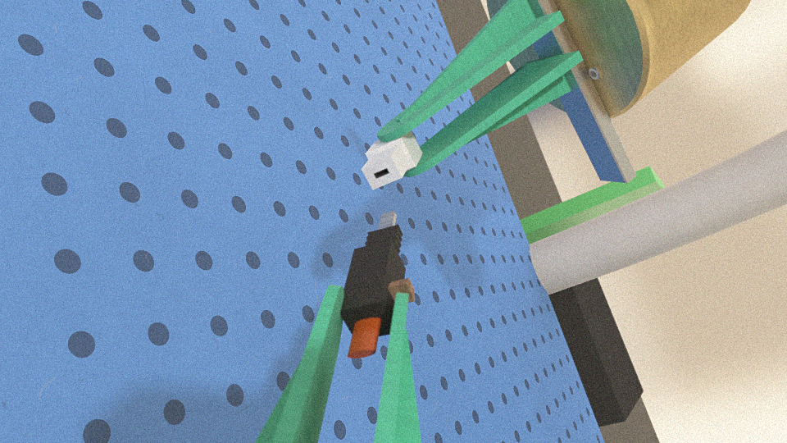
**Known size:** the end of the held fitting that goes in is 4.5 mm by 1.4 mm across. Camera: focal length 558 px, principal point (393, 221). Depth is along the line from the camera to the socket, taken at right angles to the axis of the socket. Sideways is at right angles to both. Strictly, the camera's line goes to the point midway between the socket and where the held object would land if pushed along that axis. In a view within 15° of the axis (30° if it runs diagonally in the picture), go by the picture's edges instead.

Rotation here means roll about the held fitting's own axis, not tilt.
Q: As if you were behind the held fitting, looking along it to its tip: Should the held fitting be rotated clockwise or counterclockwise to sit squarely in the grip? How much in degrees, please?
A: clockwise, 25.3°

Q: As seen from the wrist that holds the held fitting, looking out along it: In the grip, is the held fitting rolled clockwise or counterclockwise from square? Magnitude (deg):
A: counterclockwise, 25.3°

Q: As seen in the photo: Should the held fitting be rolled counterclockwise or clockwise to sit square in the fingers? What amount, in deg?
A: clockwise, 25.3°
